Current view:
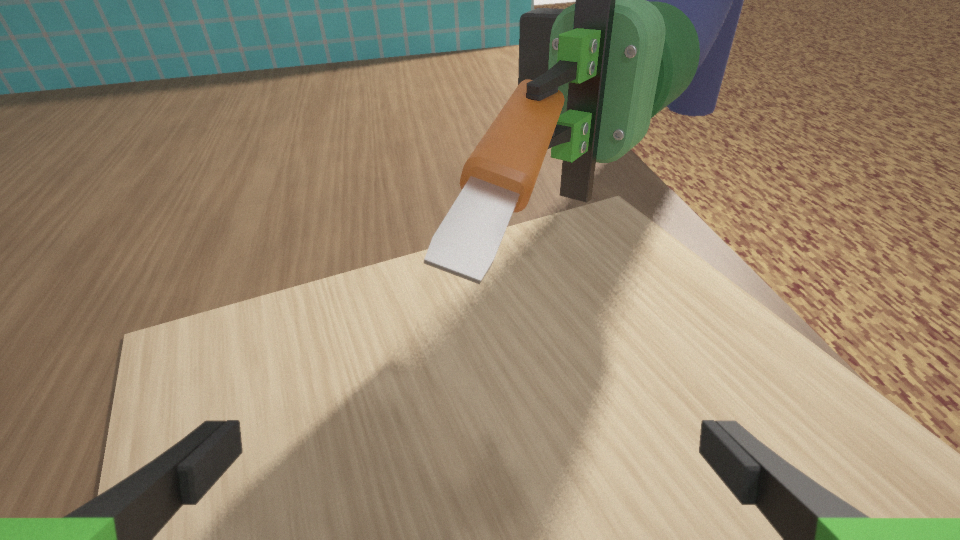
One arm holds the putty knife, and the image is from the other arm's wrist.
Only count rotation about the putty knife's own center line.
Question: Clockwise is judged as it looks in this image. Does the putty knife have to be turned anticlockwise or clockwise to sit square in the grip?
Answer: anticlockwise
